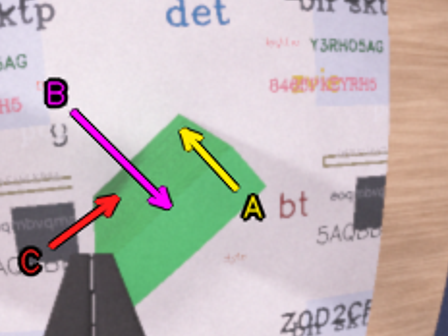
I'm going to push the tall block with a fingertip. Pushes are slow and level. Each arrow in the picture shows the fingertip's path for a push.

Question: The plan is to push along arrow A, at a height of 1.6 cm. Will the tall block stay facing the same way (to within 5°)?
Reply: No.
